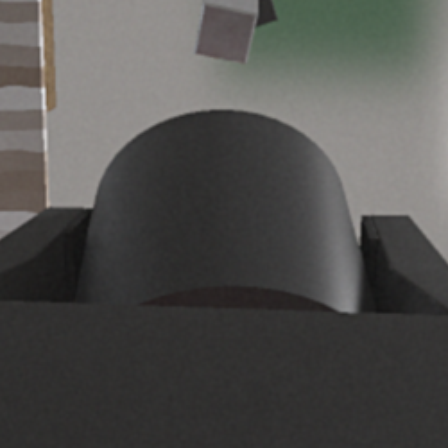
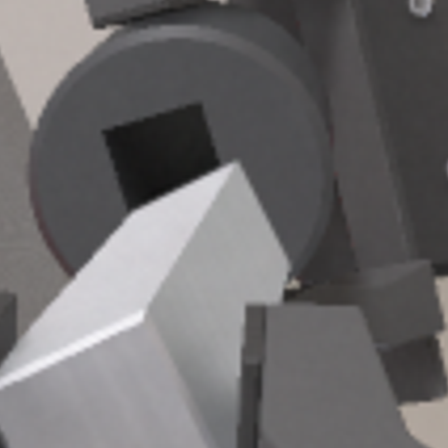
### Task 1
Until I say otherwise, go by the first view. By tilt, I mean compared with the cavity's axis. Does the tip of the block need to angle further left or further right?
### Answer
Further right
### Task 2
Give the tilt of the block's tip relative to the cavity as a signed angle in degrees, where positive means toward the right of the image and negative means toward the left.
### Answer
-3.4°
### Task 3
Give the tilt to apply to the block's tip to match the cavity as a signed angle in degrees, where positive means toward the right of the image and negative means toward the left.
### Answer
+3.4°
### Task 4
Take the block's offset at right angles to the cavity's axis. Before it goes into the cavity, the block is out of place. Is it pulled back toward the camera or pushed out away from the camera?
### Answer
Pulled back
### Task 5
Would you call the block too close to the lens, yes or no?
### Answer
Yes
